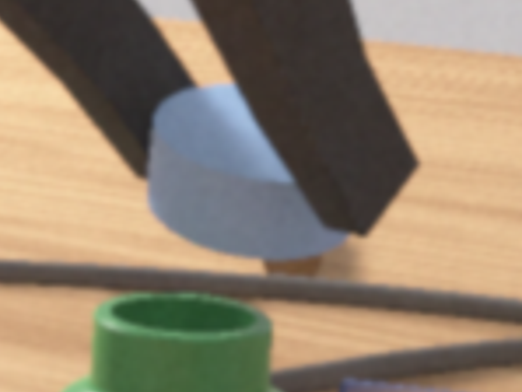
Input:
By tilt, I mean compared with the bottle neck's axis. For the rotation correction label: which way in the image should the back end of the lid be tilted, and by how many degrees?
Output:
Left, 3°

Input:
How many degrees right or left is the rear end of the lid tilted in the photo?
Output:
3° right.

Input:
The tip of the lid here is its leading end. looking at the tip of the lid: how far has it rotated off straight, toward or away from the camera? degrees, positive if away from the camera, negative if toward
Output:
+17°

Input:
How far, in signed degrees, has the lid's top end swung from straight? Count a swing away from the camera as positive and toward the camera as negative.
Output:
-17°

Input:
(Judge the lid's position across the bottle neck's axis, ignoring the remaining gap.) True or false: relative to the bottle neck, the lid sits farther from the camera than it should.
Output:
True

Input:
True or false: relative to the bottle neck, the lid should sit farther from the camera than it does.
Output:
False

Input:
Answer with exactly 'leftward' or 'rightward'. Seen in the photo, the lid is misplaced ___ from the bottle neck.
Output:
rightward

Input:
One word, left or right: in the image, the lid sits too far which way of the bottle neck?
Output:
right
